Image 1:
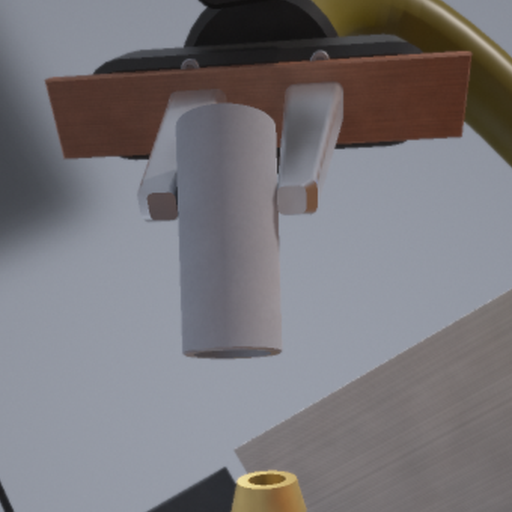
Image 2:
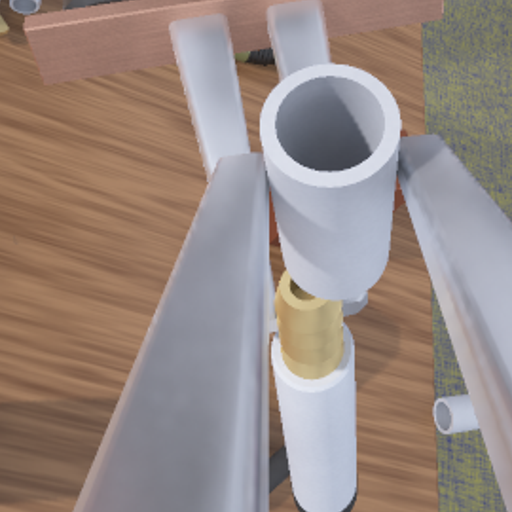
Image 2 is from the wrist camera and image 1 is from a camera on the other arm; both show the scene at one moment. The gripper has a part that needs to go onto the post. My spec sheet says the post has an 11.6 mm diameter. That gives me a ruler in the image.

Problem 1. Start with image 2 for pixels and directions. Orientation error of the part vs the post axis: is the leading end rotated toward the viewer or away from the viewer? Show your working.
If it were straight, the part would be seen about 33° from end-on
It's seen about 22° from end-on
Its back end leans 33 - 22 = 11° toward the viewer, so its leading end points away from the viewer
Answer: away
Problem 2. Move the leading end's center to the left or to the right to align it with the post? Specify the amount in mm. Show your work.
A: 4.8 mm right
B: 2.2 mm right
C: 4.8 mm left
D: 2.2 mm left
Leading end at x=335, y=246, post at x=306, y=284
Gap along the axis ≈ 18.6 mm
Pushed straight on, it lands at x=338, y=313
Its miss has a component of 29.4 px to the right
Scale that way ≈ 6.17 px/mm
Offset = 29.4 / 6.17 = 4.8 mm
Answer: C
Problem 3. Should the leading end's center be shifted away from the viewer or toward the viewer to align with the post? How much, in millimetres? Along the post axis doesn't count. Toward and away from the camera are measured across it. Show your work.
Image 2: leading end at x=335, y=246, post at x=306, y=284
Image 1: leading end at x=232, y=354, post at x=266, y=479
Let g be the gap along the axis, d the offset away from image 2's camera, and s the offset to the right in image 2
s ≈ 4.8 mm
In image 2 it looks 4.6 mm out along the axis: 0.51 g + 0.86 d - 0.03 s = 4.6
In image 1 it looks 19.5 mm out along the axis: 0.96 g - 0.29 d + 0.03 s = 19.5
Solving: g = 18.5 mm, d = -5.5 mm
Answer: 5.5 mm away
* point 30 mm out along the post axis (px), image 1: x=254, y=275
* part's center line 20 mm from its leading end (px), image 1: x=228, y=224
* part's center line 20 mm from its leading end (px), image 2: x=332, y=183
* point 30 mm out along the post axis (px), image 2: x=296, y=168
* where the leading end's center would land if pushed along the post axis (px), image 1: x=240, y=470
